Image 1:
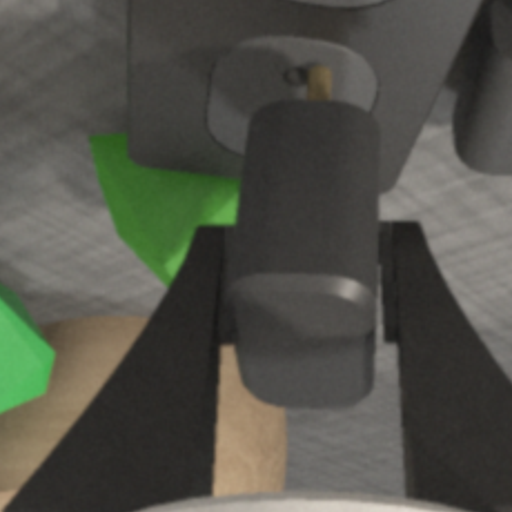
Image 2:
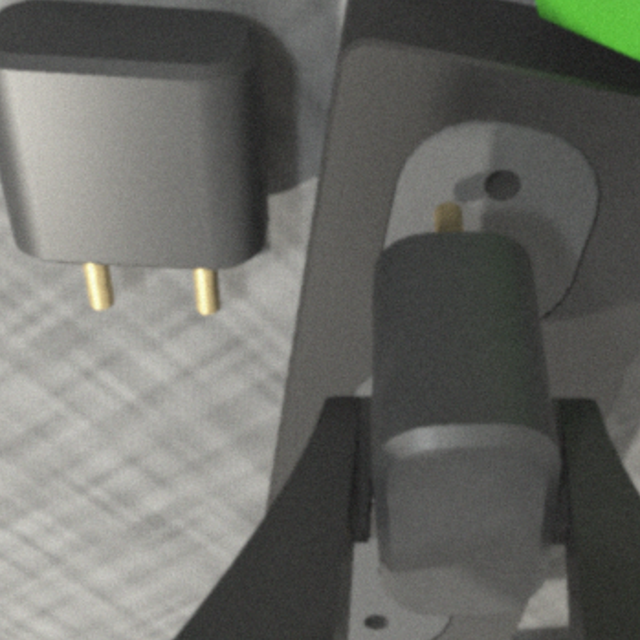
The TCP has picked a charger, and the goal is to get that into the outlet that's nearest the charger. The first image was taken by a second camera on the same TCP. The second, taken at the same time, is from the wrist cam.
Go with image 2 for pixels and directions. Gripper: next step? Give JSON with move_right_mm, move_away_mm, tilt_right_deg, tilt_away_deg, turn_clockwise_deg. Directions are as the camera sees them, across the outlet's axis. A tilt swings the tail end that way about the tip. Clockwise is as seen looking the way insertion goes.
{"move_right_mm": 6.6, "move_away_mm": -2.3, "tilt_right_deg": -1, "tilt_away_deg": -6, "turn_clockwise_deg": 12}
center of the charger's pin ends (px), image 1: (321, 108)
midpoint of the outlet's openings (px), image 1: (289, 107)
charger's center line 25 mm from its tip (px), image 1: (313, 211)
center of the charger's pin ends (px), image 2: (448, 257)
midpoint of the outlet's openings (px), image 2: (488, 234)
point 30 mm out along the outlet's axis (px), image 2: (497, 358)
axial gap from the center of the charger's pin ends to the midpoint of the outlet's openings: 2.3 mm
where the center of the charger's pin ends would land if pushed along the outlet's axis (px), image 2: (447, 248)
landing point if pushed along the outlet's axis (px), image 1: (321, 98)

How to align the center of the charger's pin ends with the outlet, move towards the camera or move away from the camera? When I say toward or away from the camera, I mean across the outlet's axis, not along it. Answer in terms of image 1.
away

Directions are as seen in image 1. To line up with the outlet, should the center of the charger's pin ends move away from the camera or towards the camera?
away
